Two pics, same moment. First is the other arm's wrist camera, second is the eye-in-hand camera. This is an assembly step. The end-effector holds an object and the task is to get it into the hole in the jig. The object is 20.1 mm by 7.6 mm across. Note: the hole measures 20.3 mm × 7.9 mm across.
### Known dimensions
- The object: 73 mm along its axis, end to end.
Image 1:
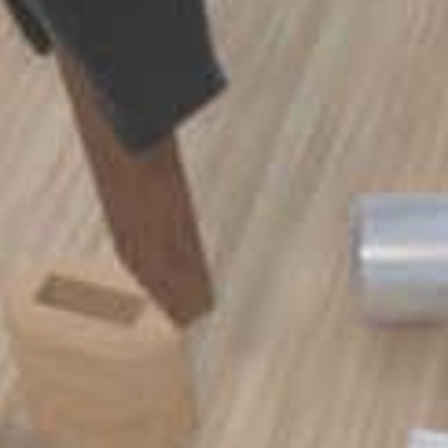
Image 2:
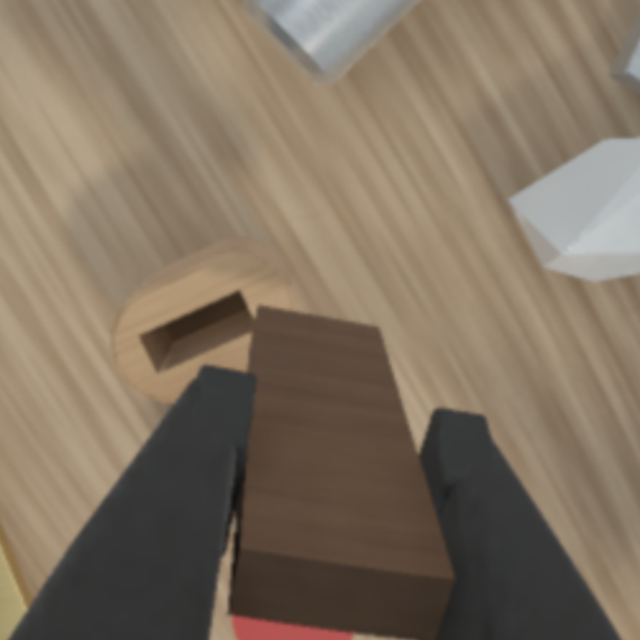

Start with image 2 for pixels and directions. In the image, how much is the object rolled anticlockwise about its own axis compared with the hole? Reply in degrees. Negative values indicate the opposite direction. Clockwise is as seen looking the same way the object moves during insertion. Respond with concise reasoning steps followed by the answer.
Across its tip, its midline runs from (253, 326) to (374, 348)
Matched to the hole, that would run from (257, 361) to (370, 313)
So it's rolled about 35° clockwise
So: -35
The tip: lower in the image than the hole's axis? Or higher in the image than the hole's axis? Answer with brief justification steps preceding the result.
Tip at (314, 337), hole at (198, 332)
Gap along the axis ≈ 15.7 mm
Pushed straight in, it lands at (310, 319)
Its miss has a component of 12.4 px toward the top of the picture
Scale that way ≈ 5.52 px/mm
Offset = 12.4 / 5.52 = 2.2 mm
So: Higher
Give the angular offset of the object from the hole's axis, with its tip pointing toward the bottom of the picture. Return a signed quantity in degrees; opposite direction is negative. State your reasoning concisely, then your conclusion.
Tip at (314, 337)
50 mm back along its center line: (329, 484)
If it were straight, that would be at (331, 428)
The difference has a component of 56.9 px toward the bottom of the picture
At about 8.44 px/mm, that's 56.9 / 8.44 = 6.7 mm
Its rear end leans asin(6.7 / 50) = 8° that way, so its tip points toward the top of the picture
So: -8
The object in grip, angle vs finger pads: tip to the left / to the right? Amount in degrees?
Left, 1°
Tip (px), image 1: (166, 282)
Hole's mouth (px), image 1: (90, 299)
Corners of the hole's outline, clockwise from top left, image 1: (50, 272), (150, 298), (131, 328), (30, 301)
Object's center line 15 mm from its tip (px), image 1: (148, 218)
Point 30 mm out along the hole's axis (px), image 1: (67, 164)
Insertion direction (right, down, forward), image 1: [0.07, 0.58, 0.81]
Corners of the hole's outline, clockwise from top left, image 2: (137, 335), (240, 289), (258, 329), (156, 374)
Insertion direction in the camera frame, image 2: [-0.01, -0.18, 0.98]
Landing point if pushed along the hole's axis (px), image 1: (173, 350)
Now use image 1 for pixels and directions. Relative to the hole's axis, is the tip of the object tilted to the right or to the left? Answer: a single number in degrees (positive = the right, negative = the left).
+6
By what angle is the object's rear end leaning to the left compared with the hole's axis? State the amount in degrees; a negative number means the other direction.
+6
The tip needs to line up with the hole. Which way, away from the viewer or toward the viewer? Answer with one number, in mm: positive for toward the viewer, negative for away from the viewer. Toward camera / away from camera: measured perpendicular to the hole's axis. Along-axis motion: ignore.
-15.2
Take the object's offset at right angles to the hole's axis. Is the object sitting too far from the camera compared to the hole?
No
